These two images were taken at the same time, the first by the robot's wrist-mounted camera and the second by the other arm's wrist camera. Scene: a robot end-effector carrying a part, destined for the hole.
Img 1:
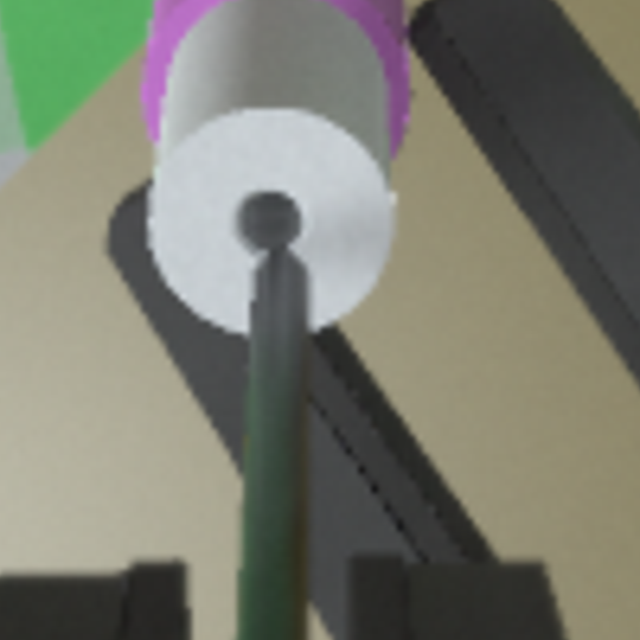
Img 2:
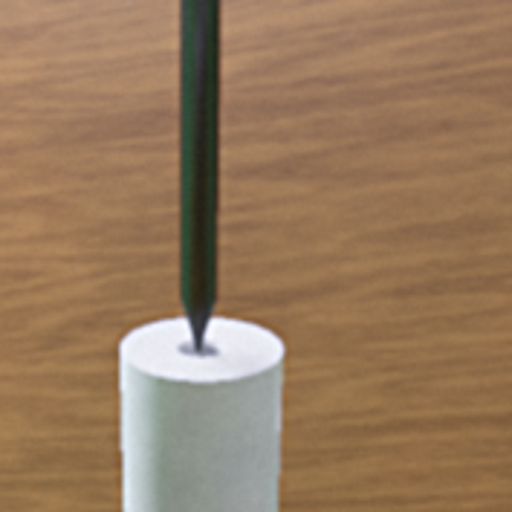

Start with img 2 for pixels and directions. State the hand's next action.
Move the part 1.5 mm away from the camera. Then push it straight in.
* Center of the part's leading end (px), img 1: (282, 249)
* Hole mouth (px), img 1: (271, 223)
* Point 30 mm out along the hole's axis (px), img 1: (261, 442)
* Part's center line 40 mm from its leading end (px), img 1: (274, 562)
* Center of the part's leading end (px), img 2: (198, 351)
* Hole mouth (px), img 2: (201, 348)
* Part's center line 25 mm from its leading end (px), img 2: (200, 38)
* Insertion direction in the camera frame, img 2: [-0.02, 0.86, 0.51]
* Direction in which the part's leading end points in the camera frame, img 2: [-0.02, 0.86, 0.51]
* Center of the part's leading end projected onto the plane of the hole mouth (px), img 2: (198, 354)
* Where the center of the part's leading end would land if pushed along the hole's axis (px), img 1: (282, 247)
